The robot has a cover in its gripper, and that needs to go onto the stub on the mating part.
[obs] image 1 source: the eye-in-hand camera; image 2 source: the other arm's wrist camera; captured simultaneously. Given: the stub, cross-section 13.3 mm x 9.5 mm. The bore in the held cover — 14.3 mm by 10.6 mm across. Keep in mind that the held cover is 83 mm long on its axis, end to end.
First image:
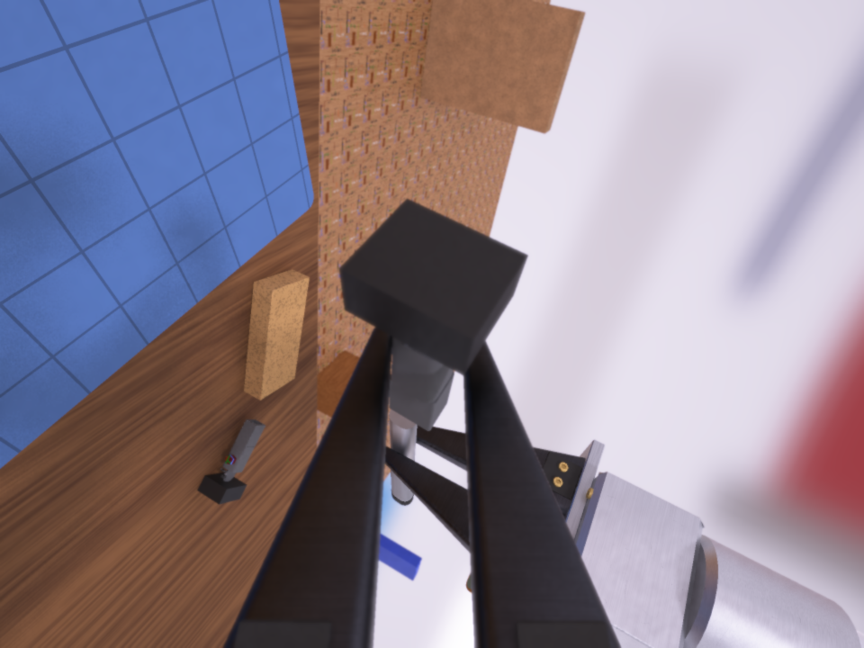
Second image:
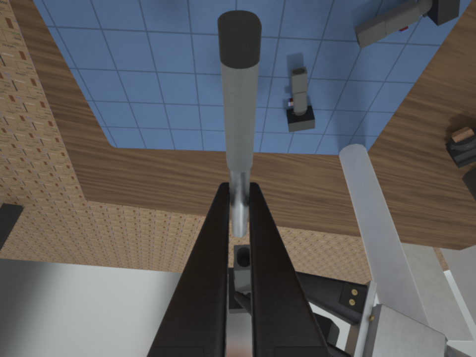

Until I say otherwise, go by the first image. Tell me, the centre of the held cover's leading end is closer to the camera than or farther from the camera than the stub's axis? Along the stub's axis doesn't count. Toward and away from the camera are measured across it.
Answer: closer
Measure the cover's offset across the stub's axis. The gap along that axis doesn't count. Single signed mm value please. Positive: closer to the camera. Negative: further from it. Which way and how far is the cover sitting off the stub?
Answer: 7.2
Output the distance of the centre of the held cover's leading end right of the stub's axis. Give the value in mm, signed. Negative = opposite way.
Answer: +6.1
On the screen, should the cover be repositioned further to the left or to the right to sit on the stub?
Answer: It should be repositioned further to the left.
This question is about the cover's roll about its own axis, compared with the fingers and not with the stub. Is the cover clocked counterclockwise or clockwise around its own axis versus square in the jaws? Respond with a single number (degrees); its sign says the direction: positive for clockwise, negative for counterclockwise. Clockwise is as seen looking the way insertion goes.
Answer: +30
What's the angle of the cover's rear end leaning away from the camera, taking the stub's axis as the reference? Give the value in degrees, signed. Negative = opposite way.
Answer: -2
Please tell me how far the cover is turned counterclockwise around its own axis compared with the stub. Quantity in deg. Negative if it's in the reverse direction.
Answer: +3
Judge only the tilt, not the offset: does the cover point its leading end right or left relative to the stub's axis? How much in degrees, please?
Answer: left, 1°
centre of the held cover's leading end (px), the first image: [418, 404]
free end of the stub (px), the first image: [403, 416]
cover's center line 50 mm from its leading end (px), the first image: [427, 335]
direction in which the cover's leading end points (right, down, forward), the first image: [-0.08, 0.56, 0.82]
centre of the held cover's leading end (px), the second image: [244, 256]
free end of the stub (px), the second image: [239, 227]
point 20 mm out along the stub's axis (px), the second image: [239, 240]
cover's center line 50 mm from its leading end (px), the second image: [244, 280]
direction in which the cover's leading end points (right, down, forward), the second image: [-0.02, -0.64, -0.77]
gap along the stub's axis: 26.7 mm
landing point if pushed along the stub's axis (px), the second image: [245, 240]
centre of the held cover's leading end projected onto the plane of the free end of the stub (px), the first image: [416, 432]
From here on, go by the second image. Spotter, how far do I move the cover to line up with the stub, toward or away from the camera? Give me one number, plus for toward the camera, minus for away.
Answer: -8.7 mm
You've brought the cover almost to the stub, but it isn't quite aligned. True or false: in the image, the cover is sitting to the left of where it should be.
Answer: False
